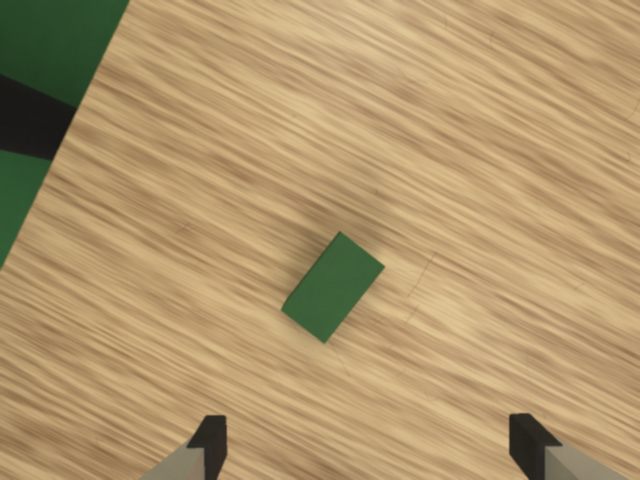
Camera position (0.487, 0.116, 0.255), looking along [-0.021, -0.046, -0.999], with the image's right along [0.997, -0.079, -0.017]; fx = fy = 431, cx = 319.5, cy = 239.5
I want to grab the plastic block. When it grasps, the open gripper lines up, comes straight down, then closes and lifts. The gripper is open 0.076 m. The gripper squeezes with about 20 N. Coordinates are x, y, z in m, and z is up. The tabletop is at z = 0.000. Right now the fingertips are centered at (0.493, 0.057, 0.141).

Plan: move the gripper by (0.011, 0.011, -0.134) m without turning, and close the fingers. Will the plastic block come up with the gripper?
No

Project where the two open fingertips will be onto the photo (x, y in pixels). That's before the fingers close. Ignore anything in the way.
(297, 300) and (428, 299)

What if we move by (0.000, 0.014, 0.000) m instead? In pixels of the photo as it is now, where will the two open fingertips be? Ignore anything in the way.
(222, 385) and (505, 383)

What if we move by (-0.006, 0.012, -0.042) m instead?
(233, 348) and (440, 346)

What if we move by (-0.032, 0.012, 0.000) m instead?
(108, 401) and (388, 399)

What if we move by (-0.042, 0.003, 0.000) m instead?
(74, 436) and (351, 435)

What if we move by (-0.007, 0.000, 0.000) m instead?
(201, 437) and (481, 435)
